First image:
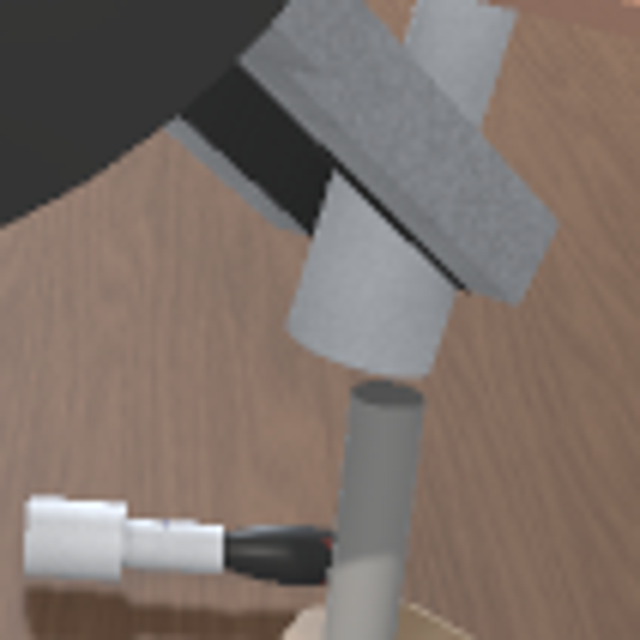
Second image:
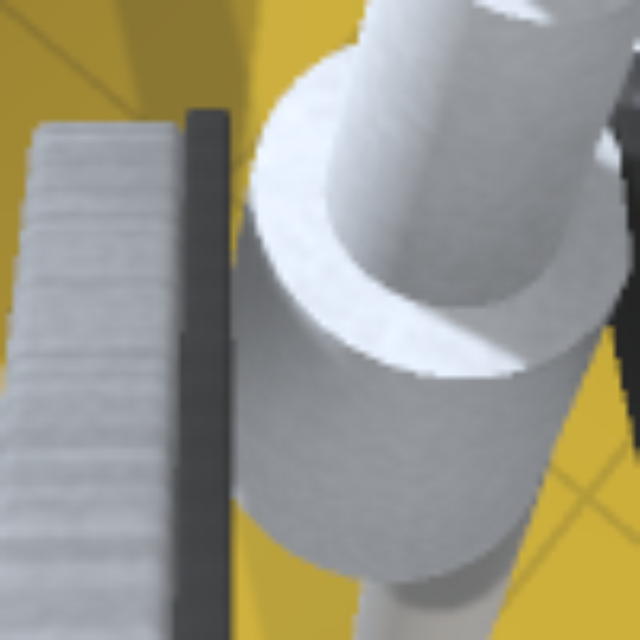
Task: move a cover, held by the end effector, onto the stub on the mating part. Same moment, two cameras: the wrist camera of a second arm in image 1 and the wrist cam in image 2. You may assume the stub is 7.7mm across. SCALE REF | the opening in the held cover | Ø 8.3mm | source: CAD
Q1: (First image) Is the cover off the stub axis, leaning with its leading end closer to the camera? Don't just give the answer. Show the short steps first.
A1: If it were straight, the cover would be seen about 71° from end-on
It's seen about 75° from end-on
Its top leans 75 - 71 = 4° farther from the camera, so its leading end points closer to the camera
Answer: yes
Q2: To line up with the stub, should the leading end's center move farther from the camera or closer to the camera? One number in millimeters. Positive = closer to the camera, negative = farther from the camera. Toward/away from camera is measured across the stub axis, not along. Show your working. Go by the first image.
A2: The first image: leading end at [357, 349], stub at [388, 394]
The second image: leading end at [377, 414], stub at [470, 434]
Let g be the gap along the axis, d the offset away from the first image's camera, and s the offset to the right in the first image
s ≈ -3.6 mm
In the first image it looks 4.2 mm out along the axis: 0.94 g + 0.35 d = 4.2
In the second image it looks -4.2 mm across the axis (right is positive): -0.79 d + 0.61 s = -4.2
Solving: g = 3.5 mm, d = 2.5 mm
Answer: 2.5
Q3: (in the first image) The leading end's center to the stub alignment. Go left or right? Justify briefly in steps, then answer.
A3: Leading end at [357, 349], stub at [388, 394]
Gap along the axis ≈ 3.5 mm
Pushed straight on, it lands at [354, 381]
Its miss has a component of 35.6 px left
Scale that way ≈ 9.78 px/mm
Offset = 35.6 / 9.78 = 3.6 mm
Answer: right
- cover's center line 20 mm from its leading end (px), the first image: [416, 165]
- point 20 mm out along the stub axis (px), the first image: [410, 206]
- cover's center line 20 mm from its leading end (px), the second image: [449, 184]
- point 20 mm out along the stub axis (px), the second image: [505, 292]
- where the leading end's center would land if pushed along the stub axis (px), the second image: [374, 436]
